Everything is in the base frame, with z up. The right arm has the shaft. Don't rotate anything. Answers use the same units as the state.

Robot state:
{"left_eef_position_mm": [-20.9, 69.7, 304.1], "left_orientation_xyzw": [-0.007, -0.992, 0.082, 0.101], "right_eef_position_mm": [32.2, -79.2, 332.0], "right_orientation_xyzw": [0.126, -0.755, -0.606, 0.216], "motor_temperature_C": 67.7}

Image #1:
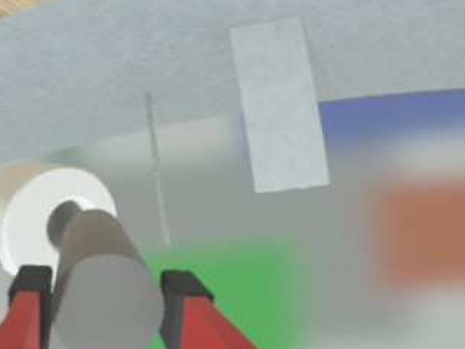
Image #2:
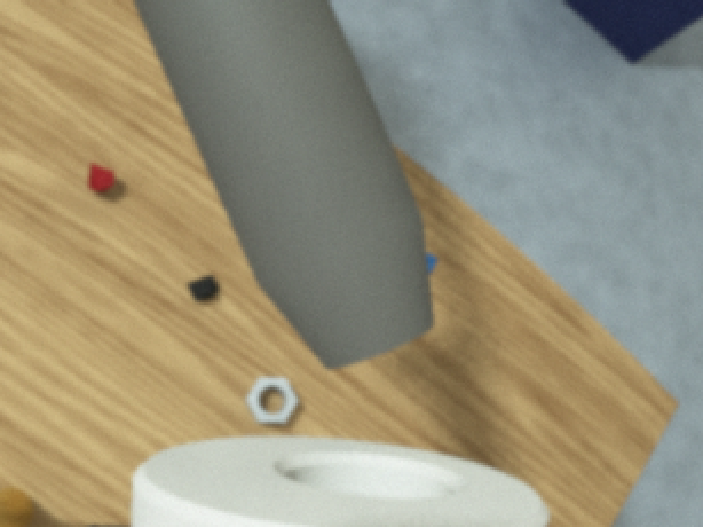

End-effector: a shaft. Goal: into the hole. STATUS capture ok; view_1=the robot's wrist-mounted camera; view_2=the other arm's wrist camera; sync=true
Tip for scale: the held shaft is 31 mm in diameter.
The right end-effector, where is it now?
[32.2, -79.2, 332.0]

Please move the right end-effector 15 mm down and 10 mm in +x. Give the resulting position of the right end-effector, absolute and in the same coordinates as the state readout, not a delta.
[42.2, -79.2, 317.0]

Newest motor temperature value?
67.7 C
